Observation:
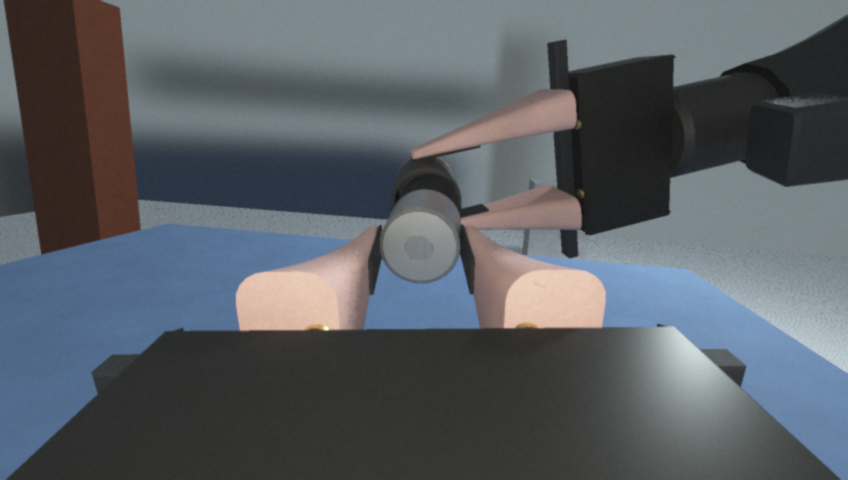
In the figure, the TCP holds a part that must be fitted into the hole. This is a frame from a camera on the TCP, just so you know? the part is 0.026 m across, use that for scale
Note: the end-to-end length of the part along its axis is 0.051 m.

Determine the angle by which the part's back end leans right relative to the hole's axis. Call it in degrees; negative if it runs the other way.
-6

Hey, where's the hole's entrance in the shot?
(426, 202)

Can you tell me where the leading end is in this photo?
(430, 203)

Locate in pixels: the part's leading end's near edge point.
(429, 173)

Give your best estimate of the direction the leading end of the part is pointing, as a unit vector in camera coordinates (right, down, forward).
[0.08, -0.34, 0.94]

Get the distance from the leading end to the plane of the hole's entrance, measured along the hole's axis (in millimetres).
1.3 mm

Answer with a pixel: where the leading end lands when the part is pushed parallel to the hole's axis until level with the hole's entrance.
(430, 202)
